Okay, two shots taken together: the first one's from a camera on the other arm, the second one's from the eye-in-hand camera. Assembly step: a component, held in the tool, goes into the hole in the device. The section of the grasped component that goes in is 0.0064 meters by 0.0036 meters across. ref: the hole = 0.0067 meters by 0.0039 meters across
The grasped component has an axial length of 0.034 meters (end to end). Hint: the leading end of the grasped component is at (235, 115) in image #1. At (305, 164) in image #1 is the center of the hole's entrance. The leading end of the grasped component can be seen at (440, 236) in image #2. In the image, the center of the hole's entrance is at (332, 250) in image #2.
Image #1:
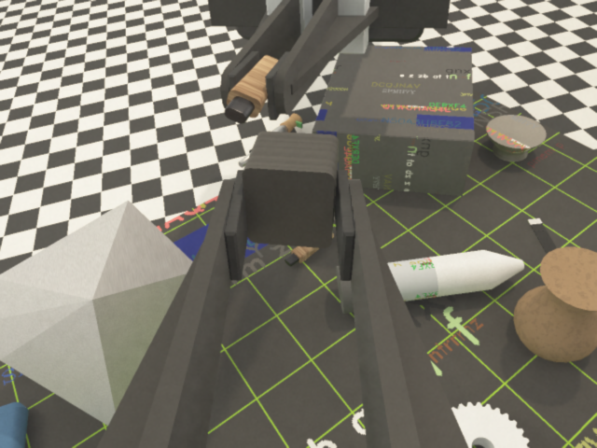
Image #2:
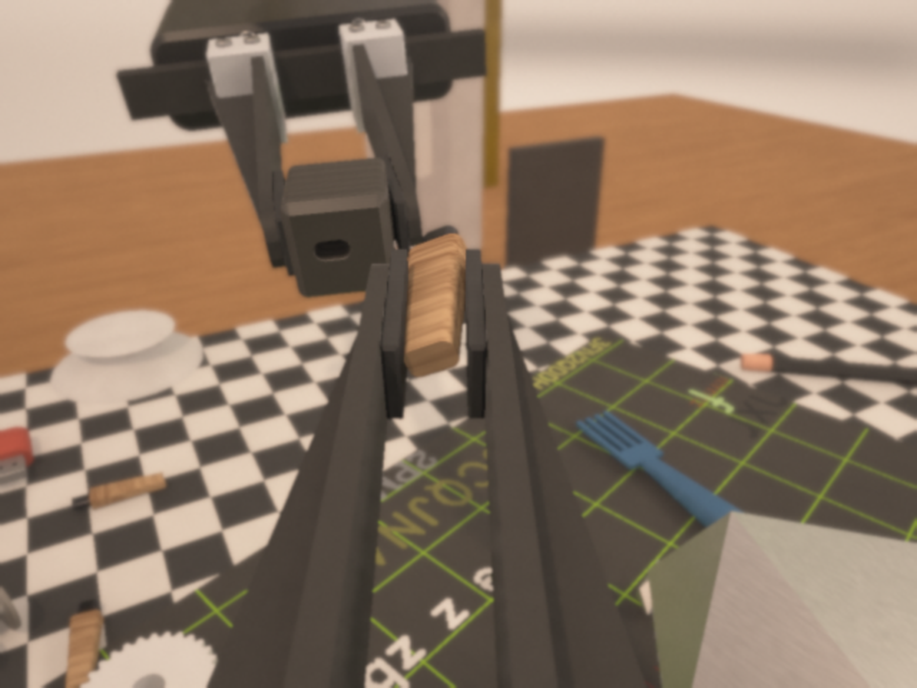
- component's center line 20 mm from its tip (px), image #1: (258, 83)
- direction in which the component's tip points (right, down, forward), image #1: [-0.24, 0.63, -0.74]
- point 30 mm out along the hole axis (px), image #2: (326, 350)
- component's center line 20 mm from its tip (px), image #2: (436, 299)
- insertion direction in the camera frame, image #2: [-0.12, -0.60, 0.79]
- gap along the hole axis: 11 mm
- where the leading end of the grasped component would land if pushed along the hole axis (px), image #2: (435, 206)
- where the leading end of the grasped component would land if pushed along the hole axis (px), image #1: (224, 135)
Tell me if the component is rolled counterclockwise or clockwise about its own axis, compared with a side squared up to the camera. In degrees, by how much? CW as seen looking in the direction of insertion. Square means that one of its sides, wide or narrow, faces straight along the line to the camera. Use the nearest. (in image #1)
17° clockwise
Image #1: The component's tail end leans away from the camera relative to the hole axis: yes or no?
no
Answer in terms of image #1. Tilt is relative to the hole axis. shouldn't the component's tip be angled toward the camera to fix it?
yes
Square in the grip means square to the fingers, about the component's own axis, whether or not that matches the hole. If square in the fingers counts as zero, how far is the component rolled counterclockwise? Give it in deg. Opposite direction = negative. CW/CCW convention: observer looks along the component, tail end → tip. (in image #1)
22
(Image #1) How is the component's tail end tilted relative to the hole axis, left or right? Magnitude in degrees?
6° right
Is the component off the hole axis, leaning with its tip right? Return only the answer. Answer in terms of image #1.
no
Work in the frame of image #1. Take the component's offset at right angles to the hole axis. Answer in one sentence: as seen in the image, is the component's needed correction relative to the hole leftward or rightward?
Its needed correction is rightward.
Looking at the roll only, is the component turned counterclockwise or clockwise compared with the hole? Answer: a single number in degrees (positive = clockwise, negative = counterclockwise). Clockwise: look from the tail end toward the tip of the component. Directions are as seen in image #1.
-19
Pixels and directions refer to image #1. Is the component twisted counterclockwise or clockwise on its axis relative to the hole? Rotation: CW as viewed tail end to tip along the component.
counterclockwise
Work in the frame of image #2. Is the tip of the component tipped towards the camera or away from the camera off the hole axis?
away
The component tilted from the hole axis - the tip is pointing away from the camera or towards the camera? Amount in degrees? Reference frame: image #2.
2° away
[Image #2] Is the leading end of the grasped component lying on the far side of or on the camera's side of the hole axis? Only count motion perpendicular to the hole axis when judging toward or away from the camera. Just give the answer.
camera's side
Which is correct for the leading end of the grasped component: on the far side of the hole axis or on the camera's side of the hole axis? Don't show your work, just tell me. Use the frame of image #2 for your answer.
camera's side
